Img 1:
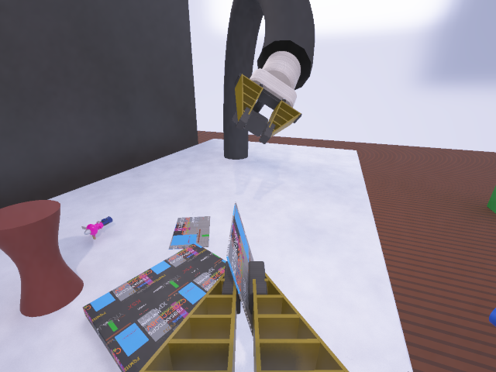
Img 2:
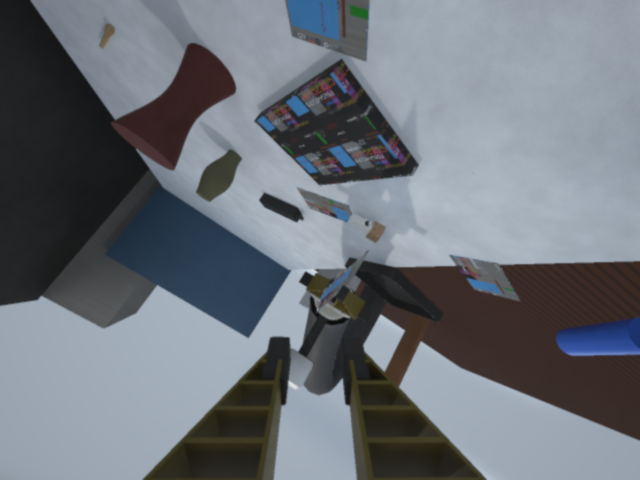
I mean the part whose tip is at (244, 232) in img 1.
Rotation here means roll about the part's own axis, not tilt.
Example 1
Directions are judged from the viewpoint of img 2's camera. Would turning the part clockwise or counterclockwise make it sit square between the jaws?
counterclockwise
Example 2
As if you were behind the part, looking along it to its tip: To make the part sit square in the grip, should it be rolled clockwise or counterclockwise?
clockwise
